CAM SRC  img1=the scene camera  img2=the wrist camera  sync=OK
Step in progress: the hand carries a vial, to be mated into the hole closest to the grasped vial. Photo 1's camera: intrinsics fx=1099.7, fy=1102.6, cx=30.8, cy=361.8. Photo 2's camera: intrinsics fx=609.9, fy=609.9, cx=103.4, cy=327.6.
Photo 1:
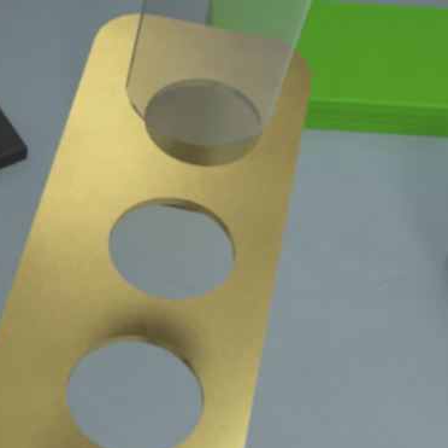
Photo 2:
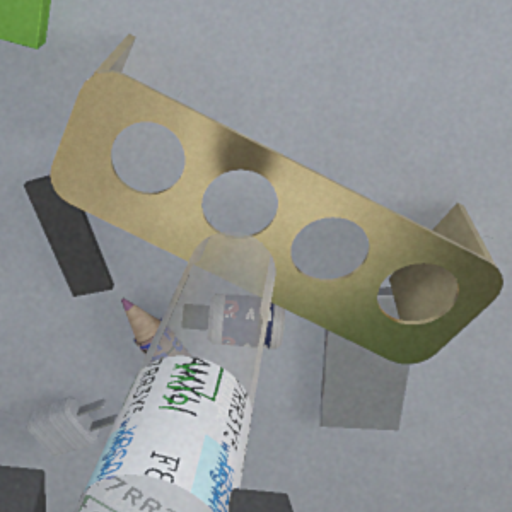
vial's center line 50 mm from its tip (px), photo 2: (200, 370)
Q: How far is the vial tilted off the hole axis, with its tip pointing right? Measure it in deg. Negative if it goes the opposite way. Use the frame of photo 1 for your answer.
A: -3
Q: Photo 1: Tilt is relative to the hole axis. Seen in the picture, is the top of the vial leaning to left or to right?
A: right
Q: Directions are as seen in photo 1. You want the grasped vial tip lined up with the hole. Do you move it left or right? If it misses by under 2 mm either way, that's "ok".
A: ok
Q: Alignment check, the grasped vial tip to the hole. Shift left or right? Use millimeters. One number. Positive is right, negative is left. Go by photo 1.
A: 0.8
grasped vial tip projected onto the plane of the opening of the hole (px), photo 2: (239, 208)
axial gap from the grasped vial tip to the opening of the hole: 39.2 mm
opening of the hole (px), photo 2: (239, 205)
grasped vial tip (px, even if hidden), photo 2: (231, 270)
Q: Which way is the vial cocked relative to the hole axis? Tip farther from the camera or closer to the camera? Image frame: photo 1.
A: closer
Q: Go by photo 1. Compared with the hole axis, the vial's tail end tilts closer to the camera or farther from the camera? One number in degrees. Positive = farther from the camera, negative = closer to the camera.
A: 6
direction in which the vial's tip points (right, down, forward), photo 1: [-0.10, 0.59, 0.80]
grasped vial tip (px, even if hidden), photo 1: (197, 99)
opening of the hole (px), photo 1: (171, 246)
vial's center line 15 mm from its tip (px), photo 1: (219, 21)
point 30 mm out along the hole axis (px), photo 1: (194, 138)
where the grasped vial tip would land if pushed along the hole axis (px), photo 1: (167, 247)
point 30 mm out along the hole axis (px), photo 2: (233, 251)
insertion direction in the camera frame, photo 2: [0.22, -0.59, 0.78]
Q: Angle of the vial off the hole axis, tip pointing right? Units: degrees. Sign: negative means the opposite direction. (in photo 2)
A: 4
